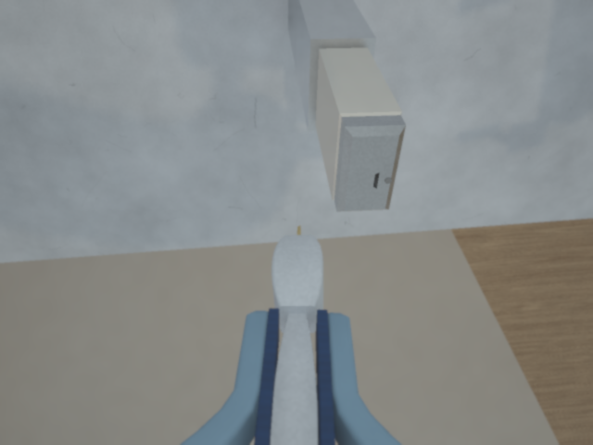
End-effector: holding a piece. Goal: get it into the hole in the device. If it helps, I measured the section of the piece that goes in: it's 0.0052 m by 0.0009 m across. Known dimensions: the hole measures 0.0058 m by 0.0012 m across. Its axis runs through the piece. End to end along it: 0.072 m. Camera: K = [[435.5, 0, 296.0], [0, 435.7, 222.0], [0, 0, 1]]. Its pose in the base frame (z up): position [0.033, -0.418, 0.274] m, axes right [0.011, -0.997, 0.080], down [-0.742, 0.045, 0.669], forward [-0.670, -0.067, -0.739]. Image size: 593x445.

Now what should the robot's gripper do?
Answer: Swing the piece's tail end 4° right and 8° away from the camera, pivoting on its tip. Roll it 3° clockwise, as seen from its tail end. Move the piece 22.8 mm right and 6.2 mm away from the camera. Then push it straight in.
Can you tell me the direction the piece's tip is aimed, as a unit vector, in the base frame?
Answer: [-0.11, -0.10, -0.99]
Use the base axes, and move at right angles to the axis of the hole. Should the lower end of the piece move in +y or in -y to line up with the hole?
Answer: -y
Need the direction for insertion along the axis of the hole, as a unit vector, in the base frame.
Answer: [0.00, 0.00, -1.00]
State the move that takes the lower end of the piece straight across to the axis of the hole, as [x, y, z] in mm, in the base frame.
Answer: [-0.2, -23.6, 0.0]
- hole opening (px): (376, 180)
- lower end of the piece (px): (299, 233)
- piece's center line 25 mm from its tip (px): (297, 309)
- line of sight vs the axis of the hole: 39°
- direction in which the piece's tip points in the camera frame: [0.02, -0.58, 0.81]
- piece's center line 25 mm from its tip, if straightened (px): (309, 317)
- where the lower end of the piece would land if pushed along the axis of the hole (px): (293, 183)
